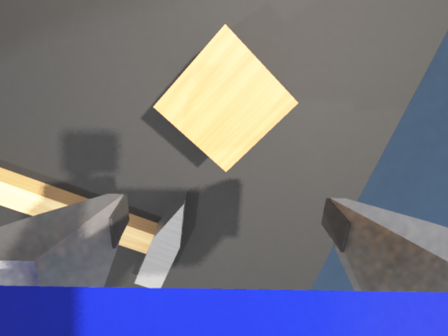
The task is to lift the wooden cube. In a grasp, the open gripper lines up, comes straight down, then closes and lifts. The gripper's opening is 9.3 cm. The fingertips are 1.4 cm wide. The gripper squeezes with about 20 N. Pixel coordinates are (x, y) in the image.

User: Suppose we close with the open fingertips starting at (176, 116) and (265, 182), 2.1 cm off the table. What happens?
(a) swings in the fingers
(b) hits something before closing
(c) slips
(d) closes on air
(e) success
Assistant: b
